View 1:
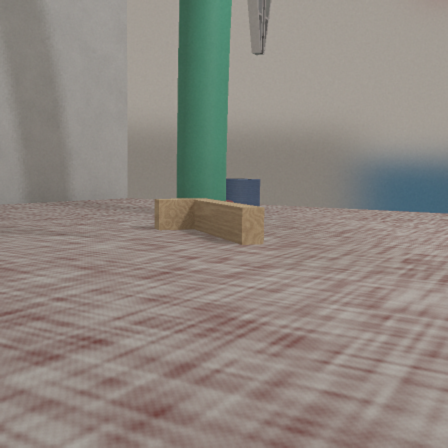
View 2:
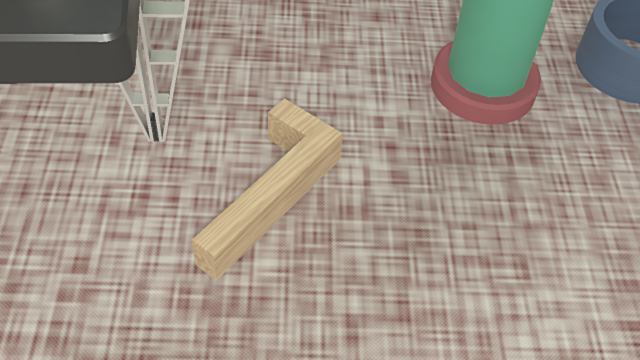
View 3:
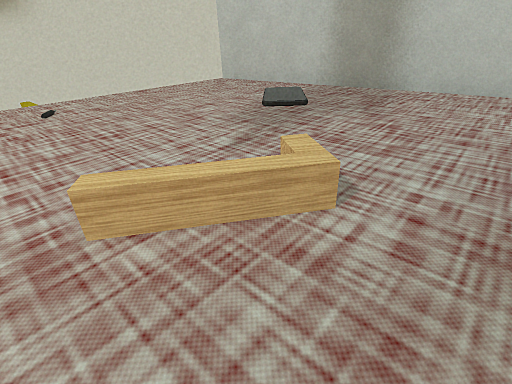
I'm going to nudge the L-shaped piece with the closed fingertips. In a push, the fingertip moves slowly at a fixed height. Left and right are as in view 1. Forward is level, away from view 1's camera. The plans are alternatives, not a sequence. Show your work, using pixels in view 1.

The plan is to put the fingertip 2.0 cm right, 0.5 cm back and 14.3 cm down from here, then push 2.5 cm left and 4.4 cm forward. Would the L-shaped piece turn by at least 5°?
Center of mass: (211, 217)
Path: (280, 243) to (245, 235)
Looking along the push, its line passes 0.1 cm right of the center of mass.
That leaves almost no lever to turn it.
Answer: No.

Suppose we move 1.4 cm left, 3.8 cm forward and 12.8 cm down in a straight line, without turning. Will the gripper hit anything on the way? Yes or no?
Path of the gripper's tip: (258, 53) to (235, 217)
Height above the table: 14.8 cm to 2.0 cm
After 12.3 cm, a finger hits the L-shaped piece at (240, 206).
Answer: Yes

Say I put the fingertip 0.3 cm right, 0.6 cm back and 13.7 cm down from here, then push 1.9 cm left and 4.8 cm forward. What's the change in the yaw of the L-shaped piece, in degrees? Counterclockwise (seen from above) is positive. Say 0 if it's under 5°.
Center of mass: (211, 217)
Path: (259, 234) to (233, 228)
The line of the push goes through the center of mass.
That leaves almost no lever to turn it.
Answer: 0
